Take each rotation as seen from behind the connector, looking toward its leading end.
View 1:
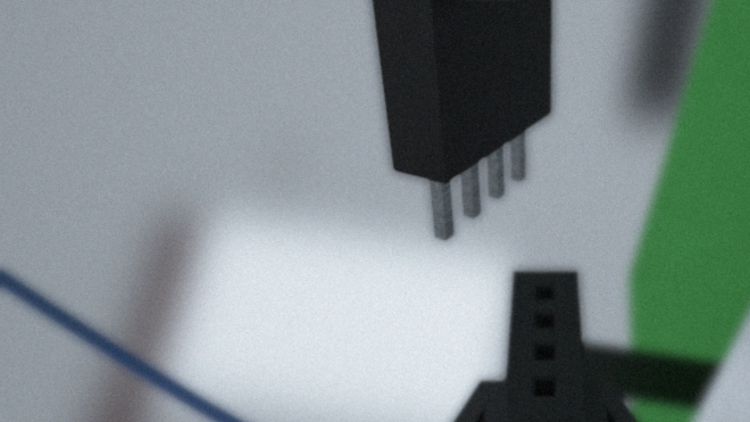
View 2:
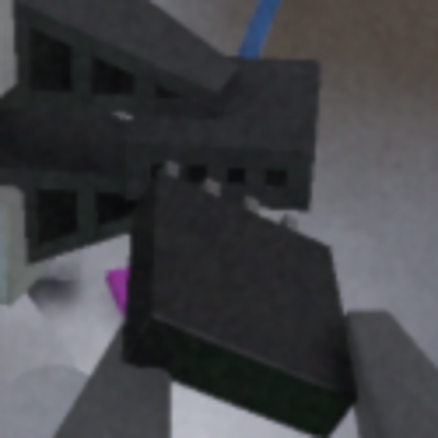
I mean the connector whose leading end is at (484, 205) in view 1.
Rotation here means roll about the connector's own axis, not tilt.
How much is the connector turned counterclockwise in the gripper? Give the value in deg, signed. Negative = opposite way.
-27
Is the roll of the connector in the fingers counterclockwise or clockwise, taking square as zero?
clockwise
